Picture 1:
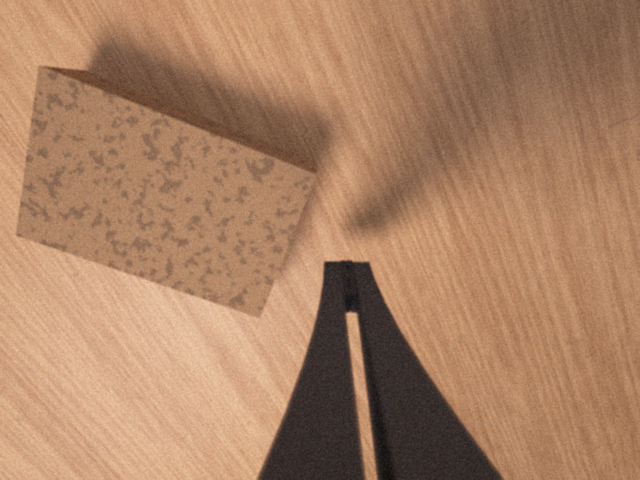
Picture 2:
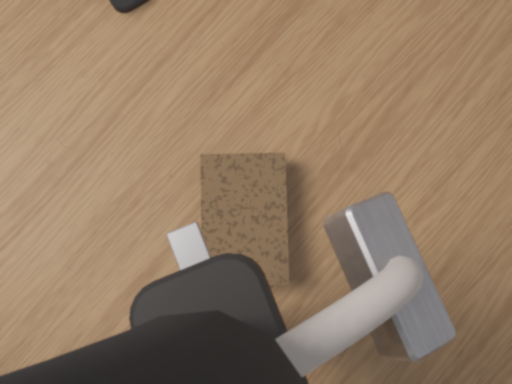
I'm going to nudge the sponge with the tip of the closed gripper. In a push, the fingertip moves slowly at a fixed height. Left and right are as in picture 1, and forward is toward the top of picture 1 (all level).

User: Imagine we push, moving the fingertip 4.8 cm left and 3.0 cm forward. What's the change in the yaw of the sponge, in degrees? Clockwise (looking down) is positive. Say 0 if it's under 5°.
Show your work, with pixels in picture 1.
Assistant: The push goes from (346, 267) to (220, 195).
In picture 1, it goes mostly left.
The center of mass is at (174, 197). Projected to the push's height, it's at (169, 200).
The push's line passes above the center of mass.
Pushing left, above the center of mass, turns it counterclockwise.
Answer: -11
